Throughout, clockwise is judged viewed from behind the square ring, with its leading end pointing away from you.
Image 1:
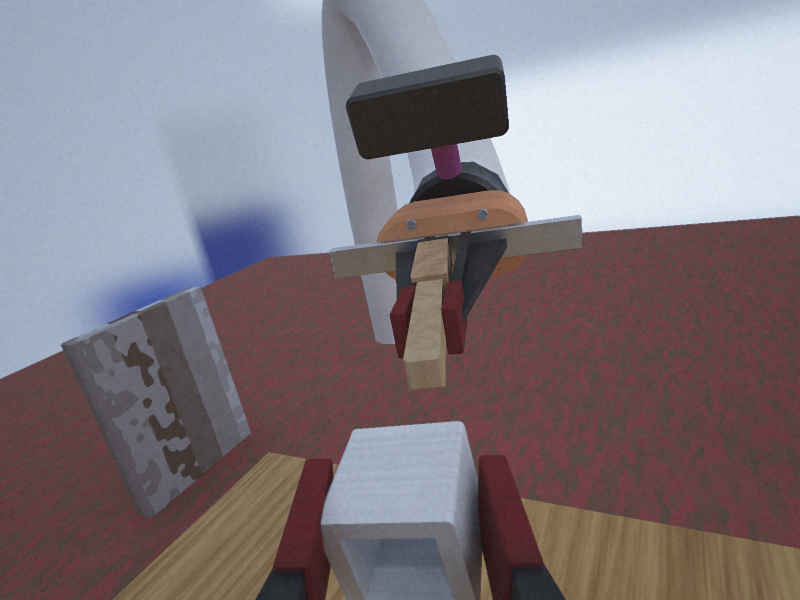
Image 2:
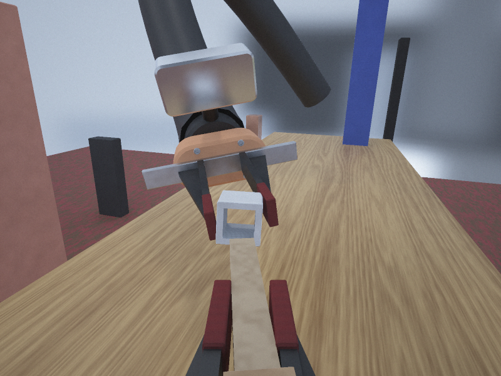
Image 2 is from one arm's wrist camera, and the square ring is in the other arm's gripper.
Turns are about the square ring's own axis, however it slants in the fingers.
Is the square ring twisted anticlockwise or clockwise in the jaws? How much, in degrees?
Anticlockwise, 13 deg
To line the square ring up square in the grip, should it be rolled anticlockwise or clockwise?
Clockwise
